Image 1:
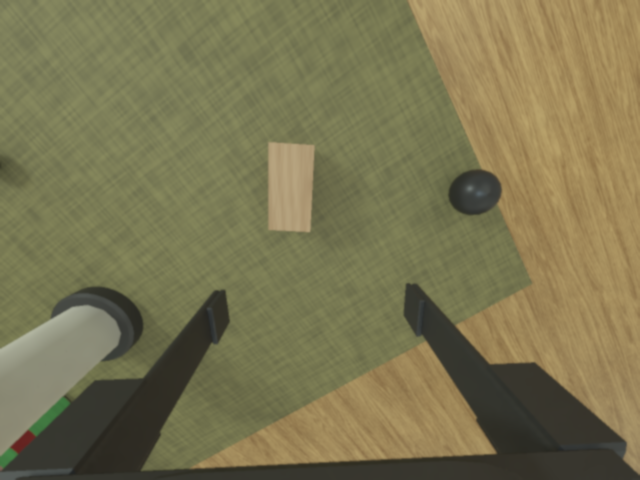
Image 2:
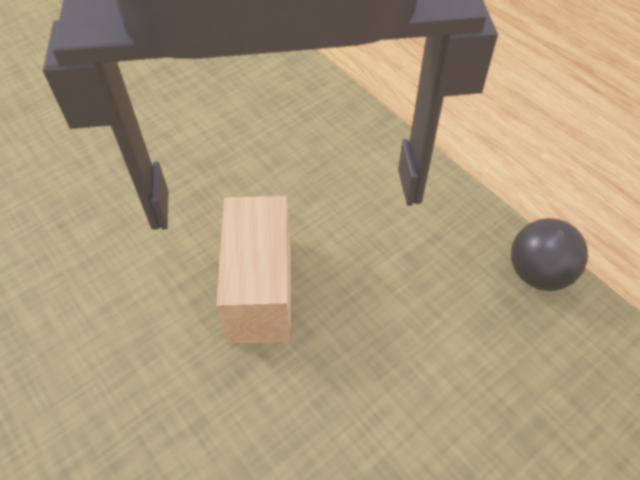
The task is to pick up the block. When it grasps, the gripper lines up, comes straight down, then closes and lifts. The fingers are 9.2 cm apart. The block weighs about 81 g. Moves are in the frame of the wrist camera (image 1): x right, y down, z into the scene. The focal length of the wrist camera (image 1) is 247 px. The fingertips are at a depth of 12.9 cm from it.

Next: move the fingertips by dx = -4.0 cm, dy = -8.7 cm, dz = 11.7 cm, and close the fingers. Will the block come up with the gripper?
Yes.

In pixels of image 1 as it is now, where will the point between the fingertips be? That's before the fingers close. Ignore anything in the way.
(278, 185)

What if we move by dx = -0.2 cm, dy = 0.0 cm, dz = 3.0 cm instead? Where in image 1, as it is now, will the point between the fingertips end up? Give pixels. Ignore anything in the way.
(314, 290)

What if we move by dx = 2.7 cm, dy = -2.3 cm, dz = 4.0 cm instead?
(356, 253)

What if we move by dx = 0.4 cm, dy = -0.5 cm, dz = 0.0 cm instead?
(323, 293)

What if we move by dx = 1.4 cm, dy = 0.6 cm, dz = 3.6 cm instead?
(338, 297)
